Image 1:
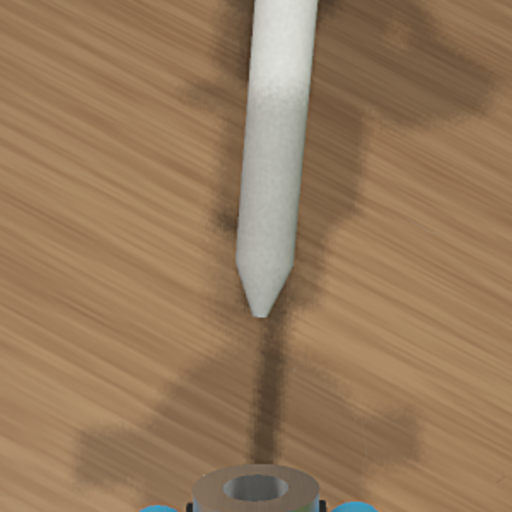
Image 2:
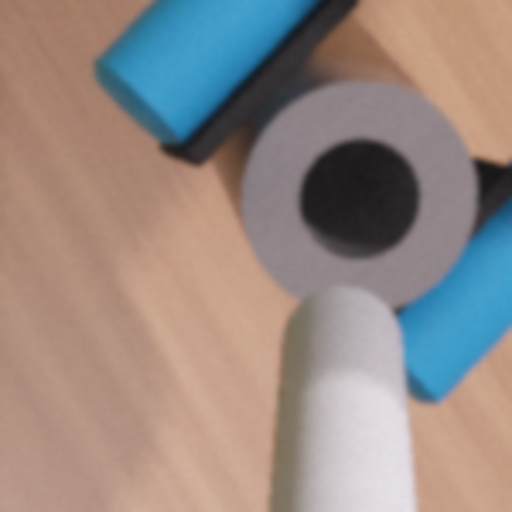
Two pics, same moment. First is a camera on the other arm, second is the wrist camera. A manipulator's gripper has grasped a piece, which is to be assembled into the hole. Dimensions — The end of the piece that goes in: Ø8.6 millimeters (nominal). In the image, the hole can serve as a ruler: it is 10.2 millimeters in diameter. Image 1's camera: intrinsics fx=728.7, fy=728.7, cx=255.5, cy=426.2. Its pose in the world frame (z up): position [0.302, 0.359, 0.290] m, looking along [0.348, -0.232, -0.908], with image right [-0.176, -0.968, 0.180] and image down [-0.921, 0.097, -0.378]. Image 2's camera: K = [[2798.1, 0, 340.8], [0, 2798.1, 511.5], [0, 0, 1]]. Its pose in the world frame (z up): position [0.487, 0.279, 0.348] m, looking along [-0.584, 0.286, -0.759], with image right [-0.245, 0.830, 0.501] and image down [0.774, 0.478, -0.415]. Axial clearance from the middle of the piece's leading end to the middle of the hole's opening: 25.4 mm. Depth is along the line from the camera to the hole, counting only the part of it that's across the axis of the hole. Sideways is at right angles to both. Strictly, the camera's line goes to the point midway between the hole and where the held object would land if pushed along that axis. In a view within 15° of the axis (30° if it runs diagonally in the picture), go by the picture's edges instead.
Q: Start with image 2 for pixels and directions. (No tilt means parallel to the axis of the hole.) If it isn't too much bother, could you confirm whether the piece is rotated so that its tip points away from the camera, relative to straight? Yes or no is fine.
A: Yes
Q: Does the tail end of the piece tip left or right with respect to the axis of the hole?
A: left
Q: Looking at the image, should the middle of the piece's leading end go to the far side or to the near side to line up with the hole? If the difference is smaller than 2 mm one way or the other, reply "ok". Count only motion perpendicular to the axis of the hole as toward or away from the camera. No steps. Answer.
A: ok
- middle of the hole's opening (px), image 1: (255, 487)
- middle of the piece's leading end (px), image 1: (259, 316)
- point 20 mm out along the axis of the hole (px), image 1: (253, 360)
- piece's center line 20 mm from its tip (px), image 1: (271, 177)
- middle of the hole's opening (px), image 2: (359, 199)
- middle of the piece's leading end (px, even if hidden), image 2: (341, 318)
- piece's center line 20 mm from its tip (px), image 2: (341, 392)
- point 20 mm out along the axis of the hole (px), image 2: (397, 256)
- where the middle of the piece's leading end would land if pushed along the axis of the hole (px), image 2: (298, 239)
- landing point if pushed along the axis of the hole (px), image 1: (262, 472)
